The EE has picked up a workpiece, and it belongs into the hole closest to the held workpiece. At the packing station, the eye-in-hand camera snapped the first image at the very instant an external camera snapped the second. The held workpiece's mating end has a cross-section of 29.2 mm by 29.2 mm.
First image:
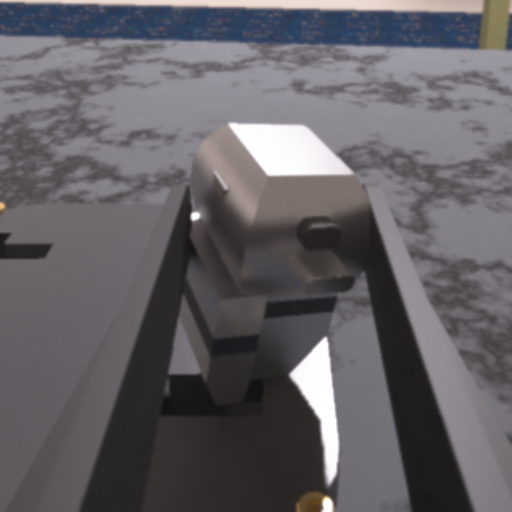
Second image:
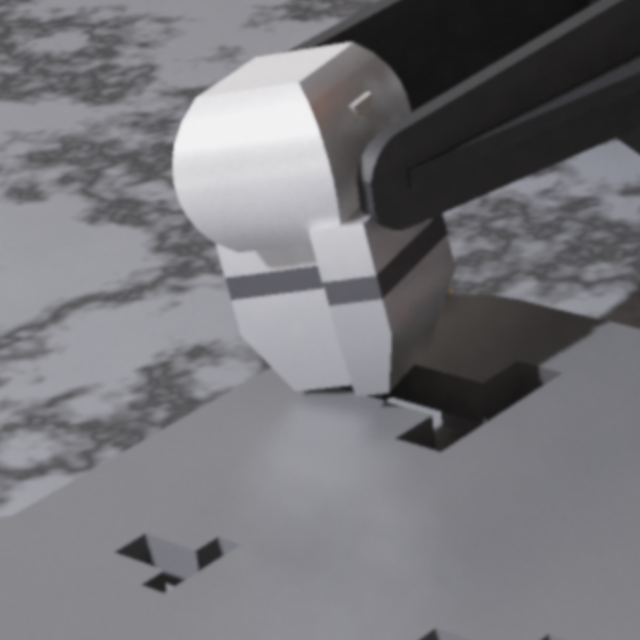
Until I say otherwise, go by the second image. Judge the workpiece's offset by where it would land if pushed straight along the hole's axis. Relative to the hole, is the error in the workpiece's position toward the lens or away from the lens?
Away from the lens

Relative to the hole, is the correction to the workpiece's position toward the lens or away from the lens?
Toward the lens

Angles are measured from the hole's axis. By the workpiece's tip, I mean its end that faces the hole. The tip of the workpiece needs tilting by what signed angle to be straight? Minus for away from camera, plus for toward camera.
-8°

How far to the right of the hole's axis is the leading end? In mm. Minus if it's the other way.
-11

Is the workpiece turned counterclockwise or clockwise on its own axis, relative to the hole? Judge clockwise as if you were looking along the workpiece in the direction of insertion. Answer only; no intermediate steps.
counterclockwise

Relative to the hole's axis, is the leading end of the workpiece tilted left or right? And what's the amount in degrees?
7° right

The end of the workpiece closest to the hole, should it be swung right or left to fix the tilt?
It should be swung left.
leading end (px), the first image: x=244, y=367
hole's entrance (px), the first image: x=190, y=394
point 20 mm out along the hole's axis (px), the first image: x=186, y=311
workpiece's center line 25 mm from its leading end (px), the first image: x=265, y=266
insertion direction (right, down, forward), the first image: [0.00, 0.95, 0.32]
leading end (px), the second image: x=356, y=376
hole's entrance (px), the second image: x=431, y=391
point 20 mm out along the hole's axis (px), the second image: x=417, y=275
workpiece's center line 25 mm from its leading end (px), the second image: x=317, y=228
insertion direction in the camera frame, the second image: [0.06, 0.94, 0.35]
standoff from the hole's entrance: 2 mm
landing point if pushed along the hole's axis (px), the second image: x=358, y=389
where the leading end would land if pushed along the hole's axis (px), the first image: x=244, y=377

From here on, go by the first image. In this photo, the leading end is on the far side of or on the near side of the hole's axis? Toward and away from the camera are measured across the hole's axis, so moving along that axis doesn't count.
far side

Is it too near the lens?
No
